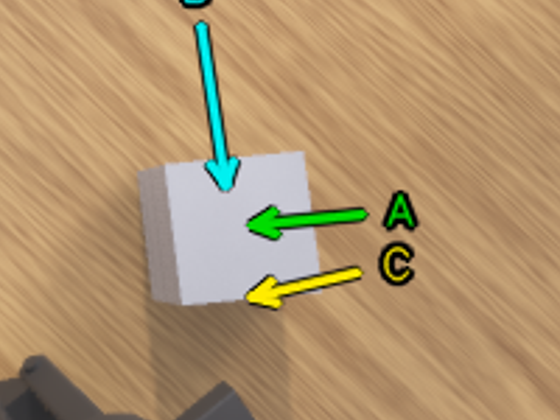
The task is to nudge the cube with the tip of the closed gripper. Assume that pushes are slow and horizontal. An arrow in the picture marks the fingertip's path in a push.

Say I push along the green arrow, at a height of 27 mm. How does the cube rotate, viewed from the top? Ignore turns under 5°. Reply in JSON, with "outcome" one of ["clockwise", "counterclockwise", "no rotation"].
{"outcome": "no rotation"}
